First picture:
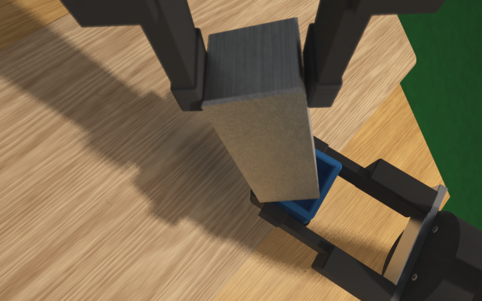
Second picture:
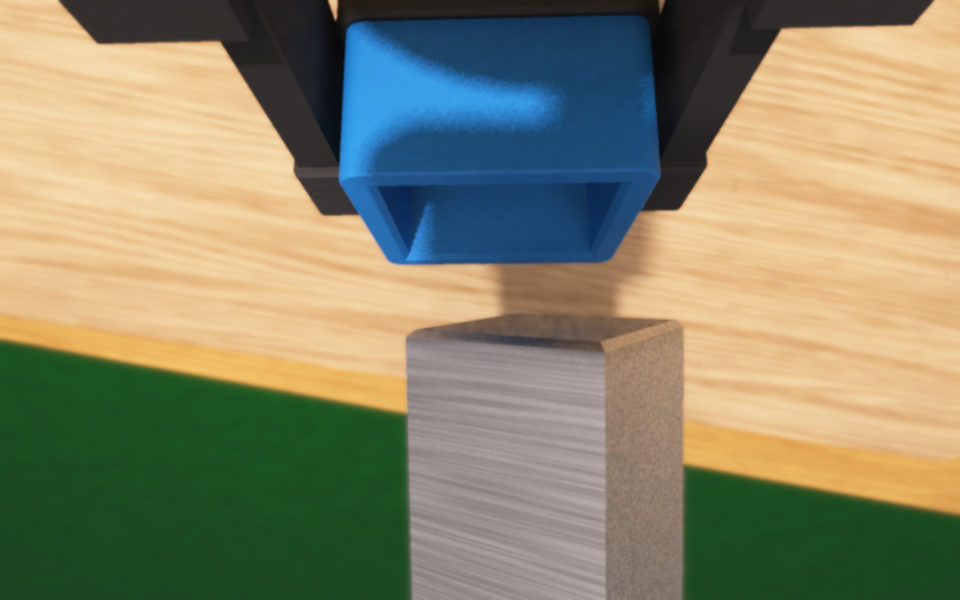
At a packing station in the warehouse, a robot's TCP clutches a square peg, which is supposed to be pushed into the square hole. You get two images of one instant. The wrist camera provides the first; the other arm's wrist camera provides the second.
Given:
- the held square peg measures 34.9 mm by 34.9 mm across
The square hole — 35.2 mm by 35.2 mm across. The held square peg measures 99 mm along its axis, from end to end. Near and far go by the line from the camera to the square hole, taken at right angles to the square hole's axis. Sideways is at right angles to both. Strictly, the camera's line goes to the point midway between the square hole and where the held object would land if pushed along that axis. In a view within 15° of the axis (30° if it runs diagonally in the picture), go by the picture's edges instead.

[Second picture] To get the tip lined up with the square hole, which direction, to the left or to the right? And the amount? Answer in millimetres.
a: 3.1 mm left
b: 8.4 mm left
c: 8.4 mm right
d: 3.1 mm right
b

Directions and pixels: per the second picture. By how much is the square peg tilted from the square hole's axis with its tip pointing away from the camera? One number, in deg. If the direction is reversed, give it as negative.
-17

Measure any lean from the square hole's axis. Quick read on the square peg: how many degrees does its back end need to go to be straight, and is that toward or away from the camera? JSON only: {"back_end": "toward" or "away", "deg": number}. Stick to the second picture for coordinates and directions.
{"back_end": "toward", "deg": 17}

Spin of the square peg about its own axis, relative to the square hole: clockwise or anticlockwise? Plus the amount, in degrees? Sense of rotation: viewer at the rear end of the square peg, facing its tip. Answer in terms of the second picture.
Anticlockwise, 33°

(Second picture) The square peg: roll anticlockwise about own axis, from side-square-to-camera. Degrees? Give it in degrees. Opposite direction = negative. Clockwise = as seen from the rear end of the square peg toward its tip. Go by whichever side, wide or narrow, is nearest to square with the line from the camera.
28

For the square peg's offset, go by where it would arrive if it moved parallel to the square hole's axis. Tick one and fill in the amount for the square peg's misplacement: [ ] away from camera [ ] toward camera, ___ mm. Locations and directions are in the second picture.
Away from camera, 5.4 mm

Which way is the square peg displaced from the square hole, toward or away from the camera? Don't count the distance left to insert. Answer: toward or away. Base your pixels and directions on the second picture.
away
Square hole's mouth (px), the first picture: [298, 174]
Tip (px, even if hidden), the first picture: [288, 174]
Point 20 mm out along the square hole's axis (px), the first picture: [303, 164]
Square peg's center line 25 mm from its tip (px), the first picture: [281, 155]
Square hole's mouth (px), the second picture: [499, 228]
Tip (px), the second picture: [550, 324]
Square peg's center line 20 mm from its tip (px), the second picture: [551, 439]
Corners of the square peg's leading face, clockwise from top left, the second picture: [415, 329], [517, 312], [675, 319], [600, 341]
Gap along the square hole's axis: 15.6 mm
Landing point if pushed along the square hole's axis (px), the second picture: [548, 236]
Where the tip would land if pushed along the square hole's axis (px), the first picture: [285, 180]

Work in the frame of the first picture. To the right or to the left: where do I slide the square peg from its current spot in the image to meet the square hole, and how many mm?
To the right, 5.6 mm

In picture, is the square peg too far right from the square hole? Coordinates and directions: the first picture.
No
